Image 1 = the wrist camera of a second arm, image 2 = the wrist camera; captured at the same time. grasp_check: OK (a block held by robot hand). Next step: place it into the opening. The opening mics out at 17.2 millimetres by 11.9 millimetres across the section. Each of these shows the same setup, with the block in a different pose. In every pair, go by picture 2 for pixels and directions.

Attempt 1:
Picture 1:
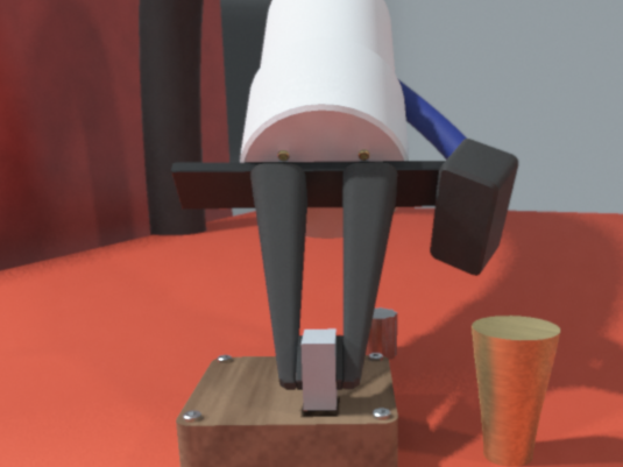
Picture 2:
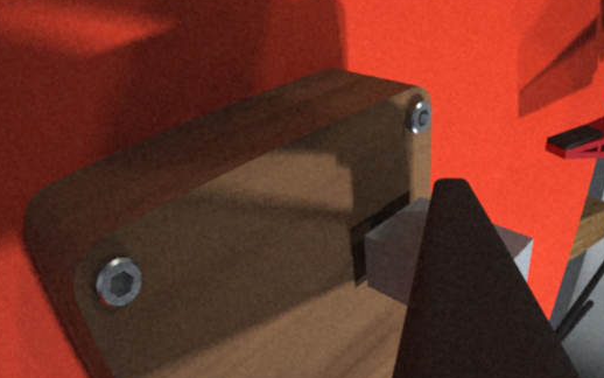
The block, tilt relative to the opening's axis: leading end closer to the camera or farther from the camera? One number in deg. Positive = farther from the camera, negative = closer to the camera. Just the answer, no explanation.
0
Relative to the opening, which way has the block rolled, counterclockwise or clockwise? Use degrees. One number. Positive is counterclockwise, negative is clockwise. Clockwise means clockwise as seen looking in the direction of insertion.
0
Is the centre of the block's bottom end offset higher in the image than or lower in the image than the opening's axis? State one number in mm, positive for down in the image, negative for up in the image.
0.0
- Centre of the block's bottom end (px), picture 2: [394, 240]
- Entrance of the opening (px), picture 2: [385, 236]
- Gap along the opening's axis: 2.1 mm

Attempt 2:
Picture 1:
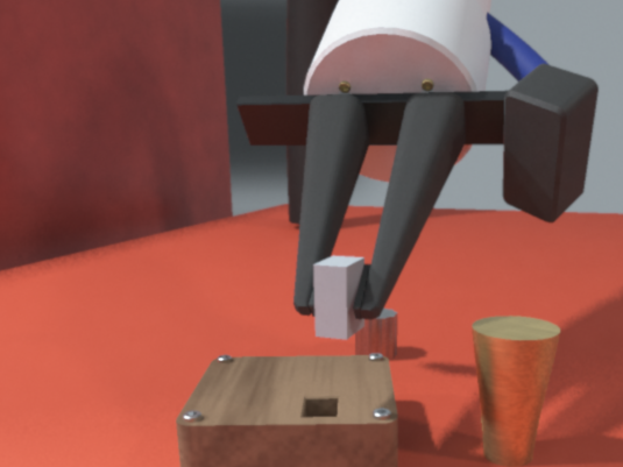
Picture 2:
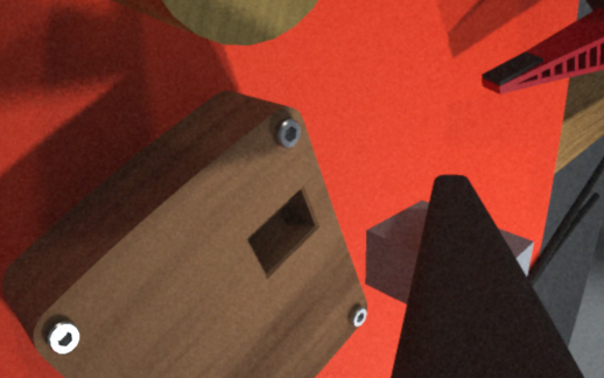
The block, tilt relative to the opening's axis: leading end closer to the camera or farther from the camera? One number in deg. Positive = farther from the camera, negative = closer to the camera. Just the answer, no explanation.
0
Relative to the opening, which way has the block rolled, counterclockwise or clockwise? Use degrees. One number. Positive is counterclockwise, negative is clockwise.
-21
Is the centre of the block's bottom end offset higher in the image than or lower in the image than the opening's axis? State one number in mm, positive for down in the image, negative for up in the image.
-7.9
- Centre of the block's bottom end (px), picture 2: [394, 240]
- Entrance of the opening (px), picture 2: [284, 232]
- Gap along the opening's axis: 29.1 mm

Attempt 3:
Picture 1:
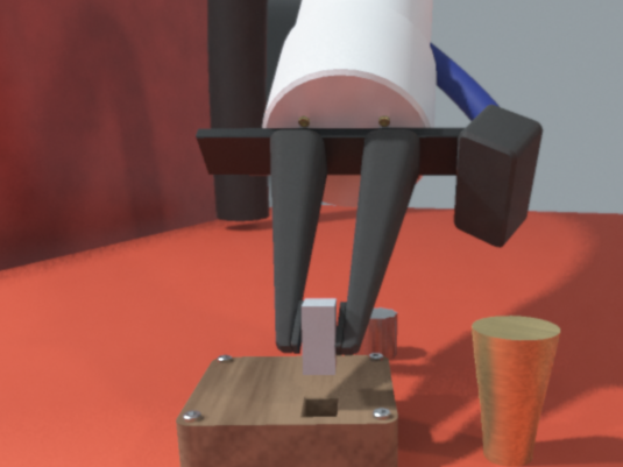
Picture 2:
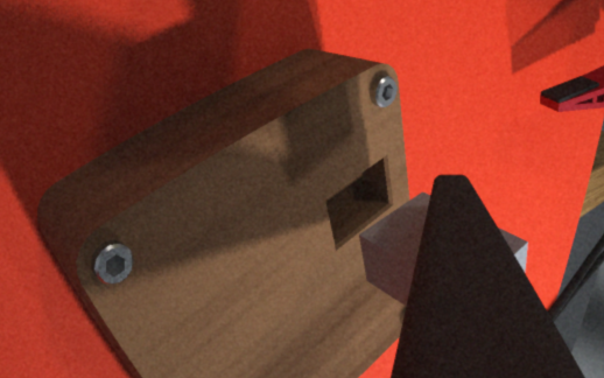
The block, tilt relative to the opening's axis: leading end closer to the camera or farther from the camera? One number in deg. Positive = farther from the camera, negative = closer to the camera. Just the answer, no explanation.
4
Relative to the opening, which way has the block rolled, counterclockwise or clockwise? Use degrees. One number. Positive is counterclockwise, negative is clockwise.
-1
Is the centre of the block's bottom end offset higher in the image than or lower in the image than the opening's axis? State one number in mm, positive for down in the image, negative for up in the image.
3.4
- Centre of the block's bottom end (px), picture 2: [394, 235]
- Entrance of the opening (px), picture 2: [361, 202]
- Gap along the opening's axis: 12.6 mm

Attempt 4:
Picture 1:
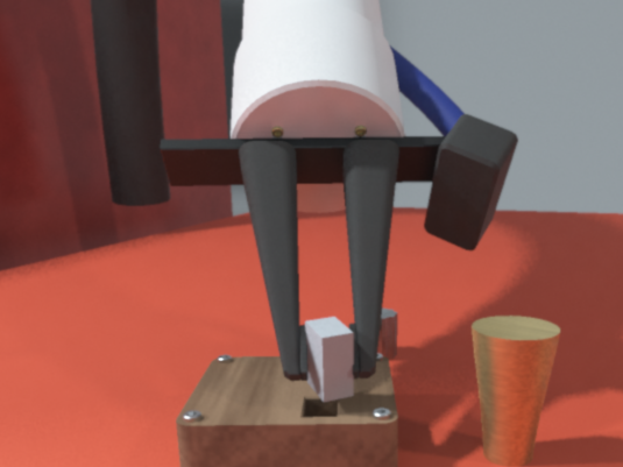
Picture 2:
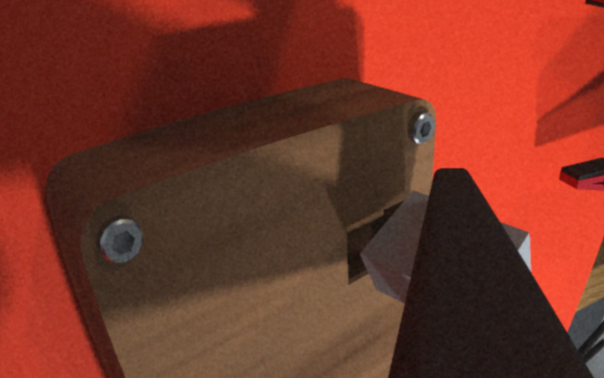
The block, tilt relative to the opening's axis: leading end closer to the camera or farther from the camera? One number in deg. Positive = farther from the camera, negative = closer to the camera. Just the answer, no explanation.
-4
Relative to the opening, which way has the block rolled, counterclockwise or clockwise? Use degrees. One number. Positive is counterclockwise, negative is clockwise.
23
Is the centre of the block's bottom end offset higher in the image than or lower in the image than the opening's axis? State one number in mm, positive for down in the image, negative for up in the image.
-0.9
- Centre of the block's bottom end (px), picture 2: [394, 240]
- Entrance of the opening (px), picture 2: [381, 239]
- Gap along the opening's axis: 5.5 mm

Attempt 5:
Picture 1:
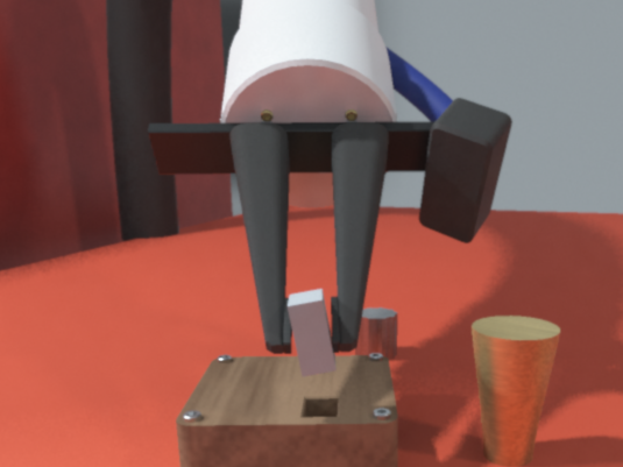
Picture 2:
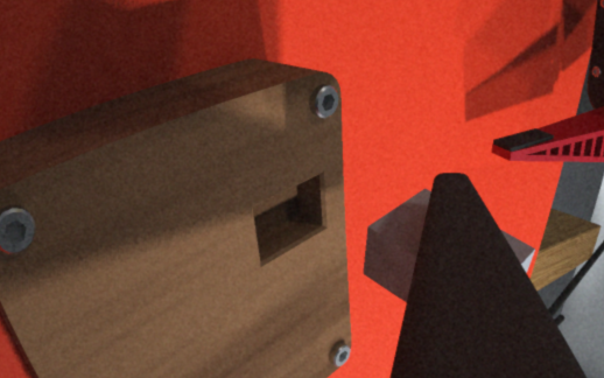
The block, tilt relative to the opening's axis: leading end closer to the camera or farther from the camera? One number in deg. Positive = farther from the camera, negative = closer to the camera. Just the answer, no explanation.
-6
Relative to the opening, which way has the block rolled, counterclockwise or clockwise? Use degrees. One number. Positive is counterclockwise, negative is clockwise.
3
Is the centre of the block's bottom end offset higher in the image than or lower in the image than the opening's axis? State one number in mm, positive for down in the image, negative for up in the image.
-5.6
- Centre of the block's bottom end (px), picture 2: [394, 230]
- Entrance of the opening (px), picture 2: [292, 218]
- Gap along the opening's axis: 18.4 mm
